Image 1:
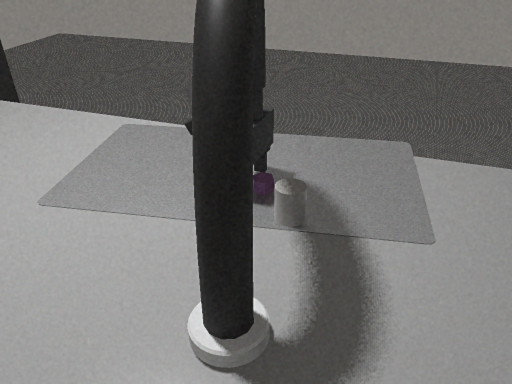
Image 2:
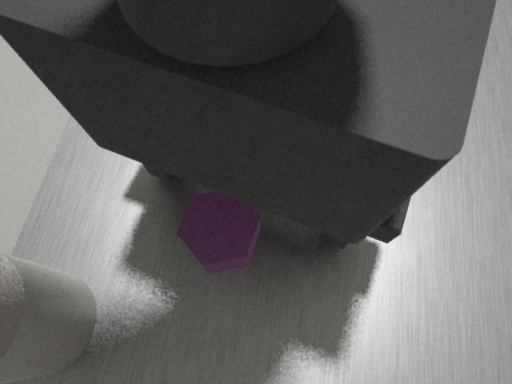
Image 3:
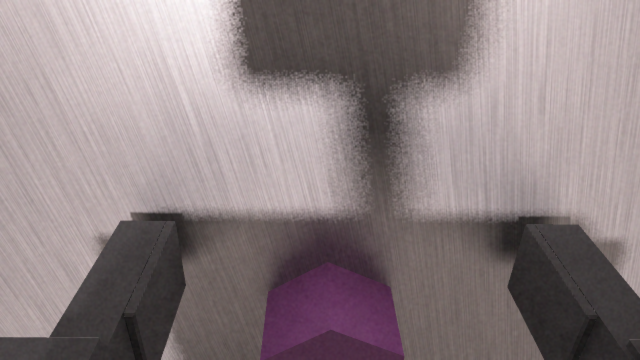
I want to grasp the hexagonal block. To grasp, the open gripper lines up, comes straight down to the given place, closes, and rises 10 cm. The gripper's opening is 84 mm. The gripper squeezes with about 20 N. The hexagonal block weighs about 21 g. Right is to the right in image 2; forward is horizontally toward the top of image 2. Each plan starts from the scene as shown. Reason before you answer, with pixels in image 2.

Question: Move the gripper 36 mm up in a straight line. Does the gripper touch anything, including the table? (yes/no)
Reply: Path of the gripper's tip: (249, 193) to (246, 164)
Height above the table: 5 mm to 41 mm
Nothing is in the way.
Answer: no

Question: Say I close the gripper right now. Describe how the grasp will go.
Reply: Open fingertips: (179, 166) and (324, 221)
Their height above the table: 5 mm
Way in: clear.
The fingers overlap it by 18 mm from their tips.
They only catch its edge, so the first finger pushes it aside.
Answer: A finger catches its edge, and pushes it aside.

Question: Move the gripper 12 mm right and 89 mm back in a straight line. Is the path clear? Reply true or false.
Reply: Path of the gripper's tip: (249, 193) to (274, 381)
Height above the table: 5 mm to 5 mm
After 43 mm, a finger hits the hexagonal block at (185, 213).
Answer: false

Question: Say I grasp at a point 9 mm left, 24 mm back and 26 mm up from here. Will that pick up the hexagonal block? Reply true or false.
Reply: Open fingertips: (143, 190) and (317, 259)
Their height above the table: 31 mm
Way in: clear.
Between the pads: nothing. They close 8 mm short of it.
Answer: false

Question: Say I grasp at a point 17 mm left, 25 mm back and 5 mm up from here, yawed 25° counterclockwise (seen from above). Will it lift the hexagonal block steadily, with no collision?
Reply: Open fingertips: (130, 242) and (299, 233)
Their height above the table: 10 mm
Way in: clear.
The fingers overlap it by 14 mm from their tips.
Width at the pads: 38 mm
Once gripped, the pads press on it head-on.
Weight: about 21 g
Center of mass: (221, 231), 2 mm horizontally from the middle of where it's gripped
The pads can hold that.
Answer: Yes
